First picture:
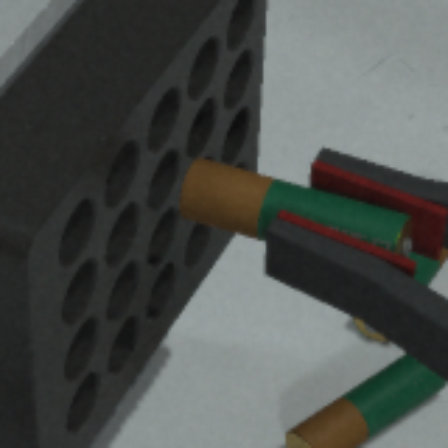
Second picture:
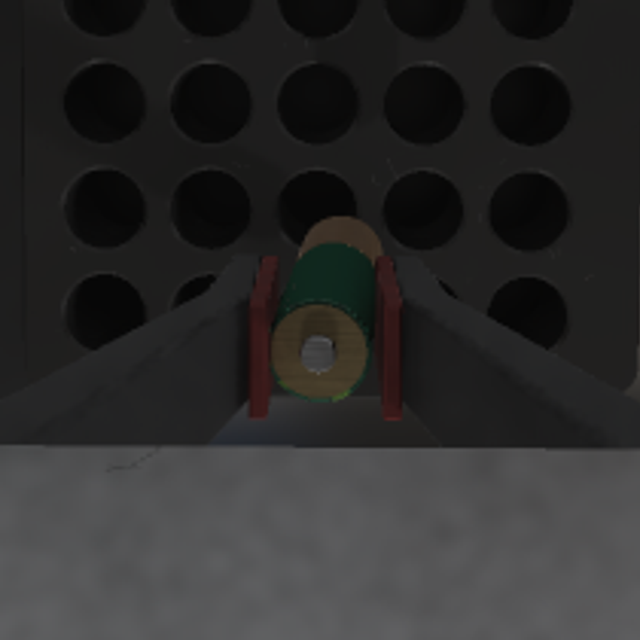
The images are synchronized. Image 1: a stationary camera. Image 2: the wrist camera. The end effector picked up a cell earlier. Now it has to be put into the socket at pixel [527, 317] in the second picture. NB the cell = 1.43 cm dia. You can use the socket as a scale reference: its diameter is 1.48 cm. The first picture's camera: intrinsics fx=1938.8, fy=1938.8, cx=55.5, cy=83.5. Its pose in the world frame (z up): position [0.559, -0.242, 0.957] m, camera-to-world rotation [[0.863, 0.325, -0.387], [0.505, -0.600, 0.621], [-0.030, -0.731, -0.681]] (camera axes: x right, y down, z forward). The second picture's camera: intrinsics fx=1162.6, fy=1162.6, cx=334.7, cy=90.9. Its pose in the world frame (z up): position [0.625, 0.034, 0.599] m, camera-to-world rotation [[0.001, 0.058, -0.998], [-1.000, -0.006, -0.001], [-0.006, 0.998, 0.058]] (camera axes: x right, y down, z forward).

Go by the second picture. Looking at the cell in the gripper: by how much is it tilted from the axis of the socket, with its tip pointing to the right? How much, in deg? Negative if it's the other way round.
4

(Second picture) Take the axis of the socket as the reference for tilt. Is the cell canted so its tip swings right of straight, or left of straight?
Right

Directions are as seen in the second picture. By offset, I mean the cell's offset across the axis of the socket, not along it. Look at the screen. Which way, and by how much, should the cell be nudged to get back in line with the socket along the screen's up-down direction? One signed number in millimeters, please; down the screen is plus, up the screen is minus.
+13.4 mm

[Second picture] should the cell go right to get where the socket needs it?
yes

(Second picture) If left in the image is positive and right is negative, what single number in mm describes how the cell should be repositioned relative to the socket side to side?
-34.3 mm

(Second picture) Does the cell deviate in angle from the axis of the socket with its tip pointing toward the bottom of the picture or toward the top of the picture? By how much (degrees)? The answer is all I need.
Up, 3°

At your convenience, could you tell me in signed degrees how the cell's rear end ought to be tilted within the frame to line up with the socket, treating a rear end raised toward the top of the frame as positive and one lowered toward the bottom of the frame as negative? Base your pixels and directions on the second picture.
+3°
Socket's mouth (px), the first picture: (78, 231)
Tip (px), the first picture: (190, 187)
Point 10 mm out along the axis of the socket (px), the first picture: (119, 248)
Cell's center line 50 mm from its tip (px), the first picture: (402, 247)
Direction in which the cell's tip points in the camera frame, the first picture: [-0.89, -0.24, 0.38]
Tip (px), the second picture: (342, 255)
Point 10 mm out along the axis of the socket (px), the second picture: (537, 331)
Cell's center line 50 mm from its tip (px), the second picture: (318, 351)
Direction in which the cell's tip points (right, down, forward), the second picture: [0.07, -0.12, 0.99]
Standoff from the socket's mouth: 9.3 mm
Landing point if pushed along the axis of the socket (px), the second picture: (341, 245)
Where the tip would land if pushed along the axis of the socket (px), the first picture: (154, 173)

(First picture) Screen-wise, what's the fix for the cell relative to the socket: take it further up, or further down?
Take it further down on the screen.

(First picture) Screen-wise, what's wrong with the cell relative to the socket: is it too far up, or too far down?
It's too far up on the screen.
